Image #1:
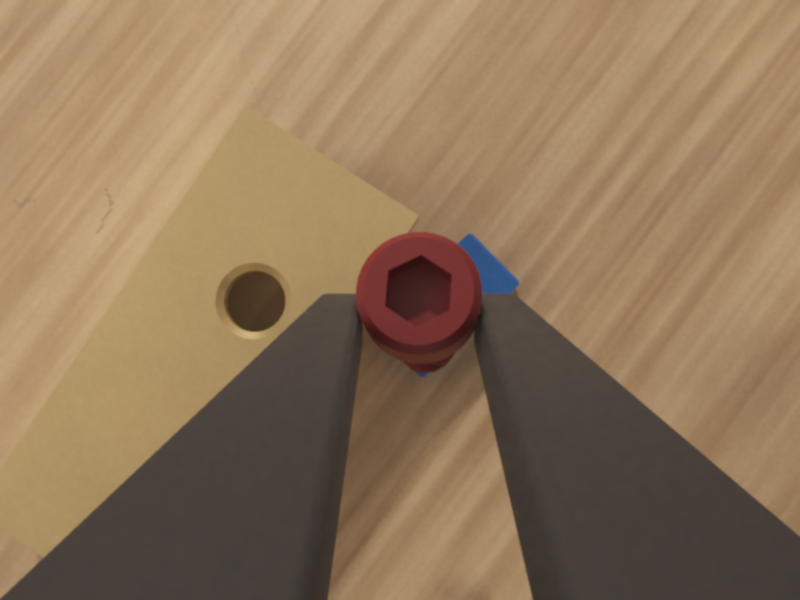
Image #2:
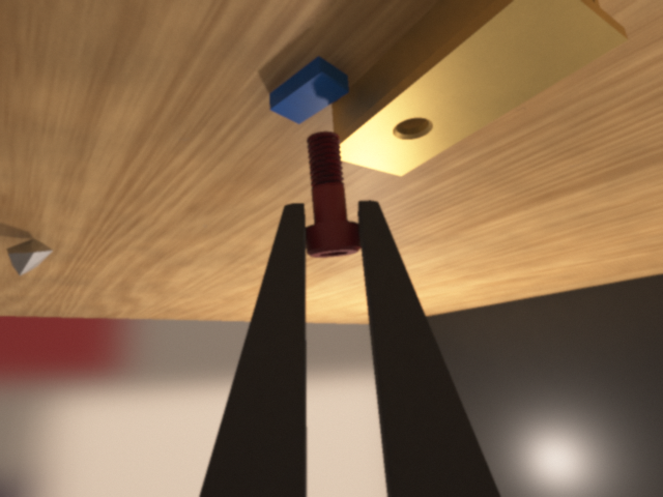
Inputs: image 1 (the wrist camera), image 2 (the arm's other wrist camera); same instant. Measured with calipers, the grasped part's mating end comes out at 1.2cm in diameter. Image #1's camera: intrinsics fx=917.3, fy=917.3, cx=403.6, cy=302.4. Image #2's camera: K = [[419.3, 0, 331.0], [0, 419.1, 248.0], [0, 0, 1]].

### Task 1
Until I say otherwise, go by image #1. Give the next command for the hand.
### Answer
Tilt the grasped part's back end 8° down in the image, pivoting on its tip. Shift the grasped part 34.1 mm left and 8.6 mm up in the image. Then guide it straight in.
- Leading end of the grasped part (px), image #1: (425, 342)
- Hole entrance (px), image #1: (253, 300)
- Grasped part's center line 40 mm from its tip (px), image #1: (418, 292)
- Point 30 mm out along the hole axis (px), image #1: (220, 284)
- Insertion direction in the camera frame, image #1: [0.02, 0.09, 1.00]
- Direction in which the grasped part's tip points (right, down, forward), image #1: [0.05, 0.22, 0.97]
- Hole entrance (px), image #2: (412, 129)
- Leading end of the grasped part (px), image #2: (323, 137)
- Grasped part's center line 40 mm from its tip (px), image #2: (333, 249)
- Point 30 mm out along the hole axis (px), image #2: (422, 202)
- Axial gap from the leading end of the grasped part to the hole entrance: 6.8 mm
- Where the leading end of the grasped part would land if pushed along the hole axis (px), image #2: (321, 120)
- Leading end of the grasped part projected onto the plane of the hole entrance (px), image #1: (425, 343)
